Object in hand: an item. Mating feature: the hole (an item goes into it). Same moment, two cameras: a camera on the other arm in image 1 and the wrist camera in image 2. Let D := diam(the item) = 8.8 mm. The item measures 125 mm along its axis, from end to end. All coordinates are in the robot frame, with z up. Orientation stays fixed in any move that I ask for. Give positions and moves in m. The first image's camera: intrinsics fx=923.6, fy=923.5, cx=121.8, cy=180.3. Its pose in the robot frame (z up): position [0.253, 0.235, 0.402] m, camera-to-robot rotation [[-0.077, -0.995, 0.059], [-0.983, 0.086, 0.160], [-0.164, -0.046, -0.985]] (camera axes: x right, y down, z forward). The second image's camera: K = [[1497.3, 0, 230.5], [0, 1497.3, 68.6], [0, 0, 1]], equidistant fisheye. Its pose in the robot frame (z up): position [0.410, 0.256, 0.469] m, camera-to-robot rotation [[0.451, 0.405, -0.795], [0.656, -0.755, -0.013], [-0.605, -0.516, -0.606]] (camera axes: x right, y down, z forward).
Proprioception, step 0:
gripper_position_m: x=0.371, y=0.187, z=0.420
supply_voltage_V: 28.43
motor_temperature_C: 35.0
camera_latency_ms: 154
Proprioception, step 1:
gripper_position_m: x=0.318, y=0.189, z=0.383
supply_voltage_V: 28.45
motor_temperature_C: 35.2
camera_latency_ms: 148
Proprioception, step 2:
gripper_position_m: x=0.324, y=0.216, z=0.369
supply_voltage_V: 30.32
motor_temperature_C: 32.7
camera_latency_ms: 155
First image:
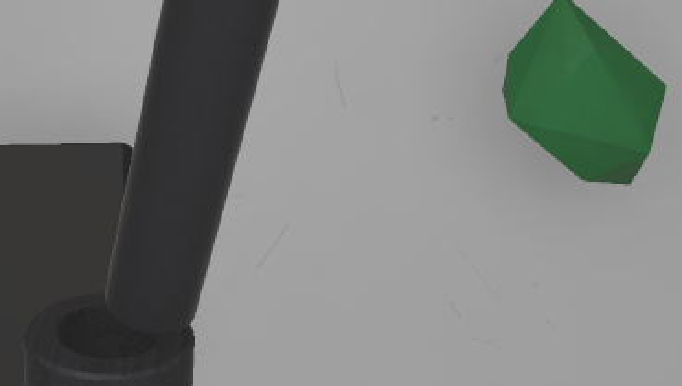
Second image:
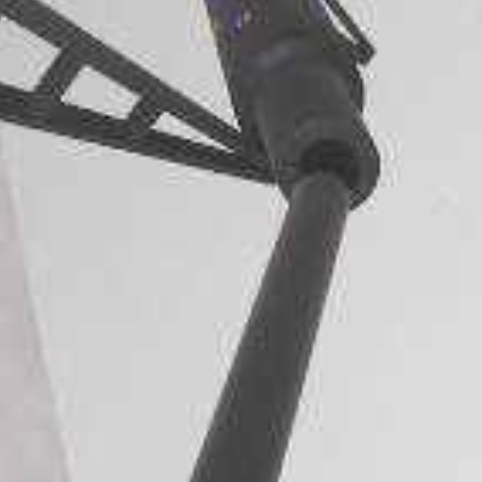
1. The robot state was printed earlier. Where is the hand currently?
x=0.324, y=0.216, z=0.369

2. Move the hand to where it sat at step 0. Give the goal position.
x=0.371, y=0.187, z=0.420

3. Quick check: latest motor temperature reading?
32.7 C
